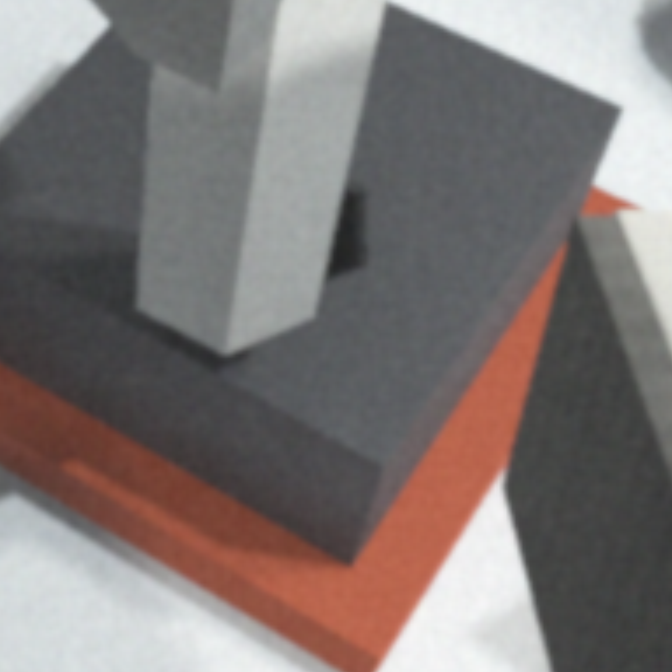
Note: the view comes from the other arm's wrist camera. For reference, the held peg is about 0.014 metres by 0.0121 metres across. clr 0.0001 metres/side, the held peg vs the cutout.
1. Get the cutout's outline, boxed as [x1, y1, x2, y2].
[194, 152, 359, 290]

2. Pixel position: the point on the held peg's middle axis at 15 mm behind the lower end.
(246, 127)

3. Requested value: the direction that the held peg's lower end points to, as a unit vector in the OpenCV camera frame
[0.00, 0.58, 0.81]

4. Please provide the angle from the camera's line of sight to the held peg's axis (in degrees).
37.6

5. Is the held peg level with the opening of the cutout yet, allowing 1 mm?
no

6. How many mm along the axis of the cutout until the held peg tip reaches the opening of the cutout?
5.8 mm

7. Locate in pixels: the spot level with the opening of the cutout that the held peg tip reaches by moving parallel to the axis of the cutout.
(218, 320)

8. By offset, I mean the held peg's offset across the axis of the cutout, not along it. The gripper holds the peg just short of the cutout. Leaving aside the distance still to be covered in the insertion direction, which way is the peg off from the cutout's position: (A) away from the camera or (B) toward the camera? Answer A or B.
B

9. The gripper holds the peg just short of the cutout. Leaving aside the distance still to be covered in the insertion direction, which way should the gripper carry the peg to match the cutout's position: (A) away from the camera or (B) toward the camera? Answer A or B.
A

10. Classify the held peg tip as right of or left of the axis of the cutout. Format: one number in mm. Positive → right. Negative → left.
-3.0

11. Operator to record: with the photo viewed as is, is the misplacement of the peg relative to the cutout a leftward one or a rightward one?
Leftward

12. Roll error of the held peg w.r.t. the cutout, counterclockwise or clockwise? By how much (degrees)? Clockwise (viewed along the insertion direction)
1.3° counterclockwise
